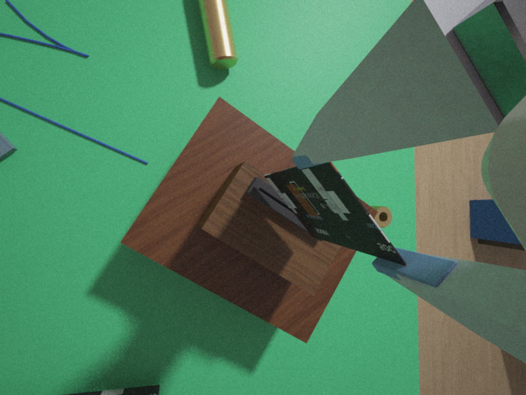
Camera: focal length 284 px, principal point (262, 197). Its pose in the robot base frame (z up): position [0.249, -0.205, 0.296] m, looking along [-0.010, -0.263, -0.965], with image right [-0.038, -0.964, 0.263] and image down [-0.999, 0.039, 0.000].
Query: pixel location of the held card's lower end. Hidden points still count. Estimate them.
(289, 206)

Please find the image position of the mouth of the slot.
(291, 210)

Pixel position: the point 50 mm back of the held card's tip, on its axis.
(324, 209)

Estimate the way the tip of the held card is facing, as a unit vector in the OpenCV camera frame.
[-0.26, 0.00, 0.96]

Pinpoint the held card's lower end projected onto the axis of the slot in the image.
(295, 210)

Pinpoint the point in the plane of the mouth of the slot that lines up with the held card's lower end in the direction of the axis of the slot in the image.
(285, 206)

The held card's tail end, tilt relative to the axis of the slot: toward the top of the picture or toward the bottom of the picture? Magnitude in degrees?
0.0°

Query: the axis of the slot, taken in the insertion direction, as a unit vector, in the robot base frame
[0.00, 0.00, -1.00]

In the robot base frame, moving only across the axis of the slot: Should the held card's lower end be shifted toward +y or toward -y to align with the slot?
-y

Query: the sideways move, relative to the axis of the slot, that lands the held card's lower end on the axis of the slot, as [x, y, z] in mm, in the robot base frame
[-2.8, -4.2, 0.0]

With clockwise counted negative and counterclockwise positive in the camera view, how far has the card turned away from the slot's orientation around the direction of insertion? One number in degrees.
-17.4°

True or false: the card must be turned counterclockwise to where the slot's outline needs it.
True

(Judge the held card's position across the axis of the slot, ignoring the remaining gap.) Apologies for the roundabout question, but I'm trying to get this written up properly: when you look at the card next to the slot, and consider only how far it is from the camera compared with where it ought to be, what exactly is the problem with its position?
It's too close to the camera
